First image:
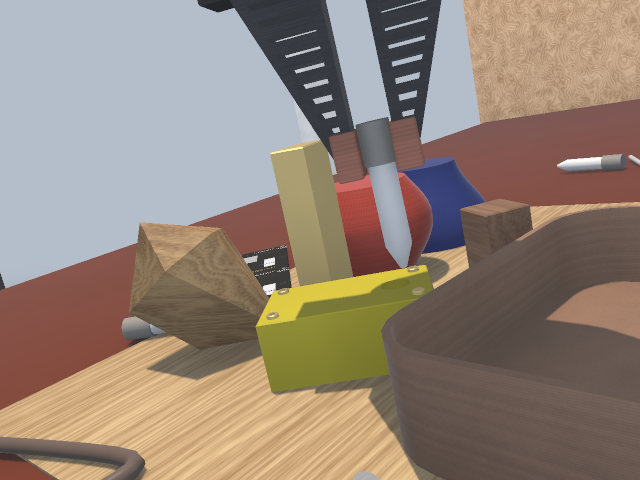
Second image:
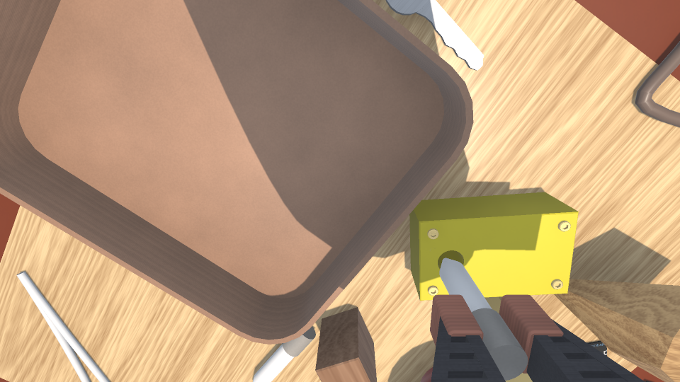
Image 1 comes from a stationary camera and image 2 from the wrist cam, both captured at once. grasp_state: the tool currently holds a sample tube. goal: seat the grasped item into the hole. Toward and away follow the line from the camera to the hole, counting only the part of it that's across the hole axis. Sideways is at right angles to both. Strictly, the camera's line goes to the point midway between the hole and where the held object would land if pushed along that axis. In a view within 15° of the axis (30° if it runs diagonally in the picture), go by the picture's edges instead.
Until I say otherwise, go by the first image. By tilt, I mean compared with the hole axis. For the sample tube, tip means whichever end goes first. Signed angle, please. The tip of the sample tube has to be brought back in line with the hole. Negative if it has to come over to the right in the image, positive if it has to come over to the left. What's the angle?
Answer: 2°
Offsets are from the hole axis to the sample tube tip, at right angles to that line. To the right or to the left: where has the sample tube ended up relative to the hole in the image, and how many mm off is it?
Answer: To the right, 4.1 mm
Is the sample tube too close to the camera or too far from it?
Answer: Too close
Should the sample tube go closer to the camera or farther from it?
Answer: Farther
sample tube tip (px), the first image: (403, 267)
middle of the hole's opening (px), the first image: (395, 284)
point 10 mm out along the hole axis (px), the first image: (390, 258)
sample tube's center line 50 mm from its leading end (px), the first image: (373, 128)
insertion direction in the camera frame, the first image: [0.20, 0.96, 0.22]
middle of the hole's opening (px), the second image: (450, 262)
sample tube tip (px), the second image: (445, 260)
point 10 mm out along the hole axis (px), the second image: (457, 274)
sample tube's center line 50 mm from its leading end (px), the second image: (500, 355)
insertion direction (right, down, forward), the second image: [0.03, -0.31, 0.95]
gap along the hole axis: 7.5 mm
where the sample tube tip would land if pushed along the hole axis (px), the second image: (440, 251)
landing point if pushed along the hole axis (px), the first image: (407, 286)
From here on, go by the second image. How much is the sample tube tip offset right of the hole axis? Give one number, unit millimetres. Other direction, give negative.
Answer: -1.6
